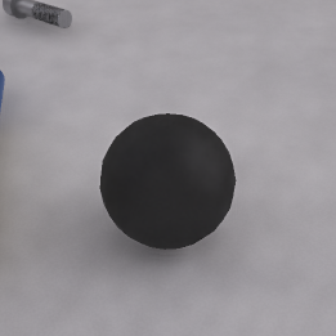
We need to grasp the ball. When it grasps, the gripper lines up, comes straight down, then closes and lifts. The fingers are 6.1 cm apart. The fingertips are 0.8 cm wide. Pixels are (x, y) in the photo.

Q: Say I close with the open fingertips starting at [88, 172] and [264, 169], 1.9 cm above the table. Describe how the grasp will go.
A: It's held firmly, and lifts cleanly.
